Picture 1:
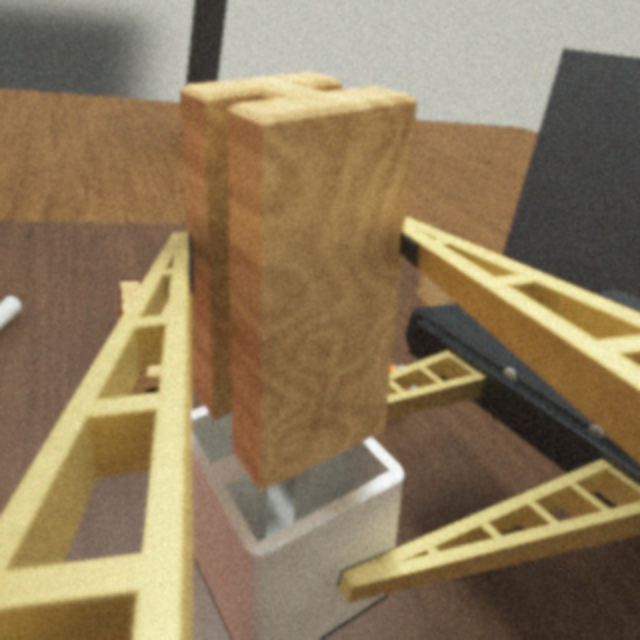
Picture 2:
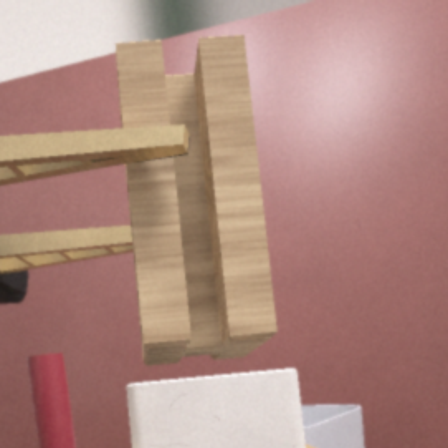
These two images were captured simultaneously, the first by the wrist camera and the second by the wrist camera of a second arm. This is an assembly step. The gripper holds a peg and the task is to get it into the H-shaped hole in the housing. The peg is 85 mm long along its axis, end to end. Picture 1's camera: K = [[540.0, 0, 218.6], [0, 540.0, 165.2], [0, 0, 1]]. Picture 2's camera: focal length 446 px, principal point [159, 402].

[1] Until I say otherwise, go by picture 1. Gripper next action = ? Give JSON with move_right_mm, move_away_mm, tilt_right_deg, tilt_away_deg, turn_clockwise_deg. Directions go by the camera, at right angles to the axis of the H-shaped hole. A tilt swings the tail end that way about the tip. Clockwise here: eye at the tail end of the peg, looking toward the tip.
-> {"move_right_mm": 0.1, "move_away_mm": -1.1, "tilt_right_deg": 0, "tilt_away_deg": 0, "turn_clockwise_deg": 0}
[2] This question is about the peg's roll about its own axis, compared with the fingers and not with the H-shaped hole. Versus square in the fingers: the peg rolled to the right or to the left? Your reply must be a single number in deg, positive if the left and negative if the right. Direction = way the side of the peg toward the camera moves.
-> -23
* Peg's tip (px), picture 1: [283, 413]
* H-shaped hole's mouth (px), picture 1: [283, 444]
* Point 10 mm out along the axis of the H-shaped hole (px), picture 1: [283, 414]
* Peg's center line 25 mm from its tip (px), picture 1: [285, 331]
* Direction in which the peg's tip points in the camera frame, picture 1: [0.02, 0.95, 0.32]
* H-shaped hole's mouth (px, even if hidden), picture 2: [202, 384]
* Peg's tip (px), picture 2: [202, 353]
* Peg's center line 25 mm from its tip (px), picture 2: [194, 272]
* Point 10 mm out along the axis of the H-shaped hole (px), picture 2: [199, 352]
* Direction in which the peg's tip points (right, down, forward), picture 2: [0.10, 0.99, -0.05]
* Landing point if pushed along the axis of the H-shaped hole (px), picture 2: [205, 384]
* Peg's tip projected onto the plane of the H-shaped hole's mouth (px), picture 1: [282, 441]
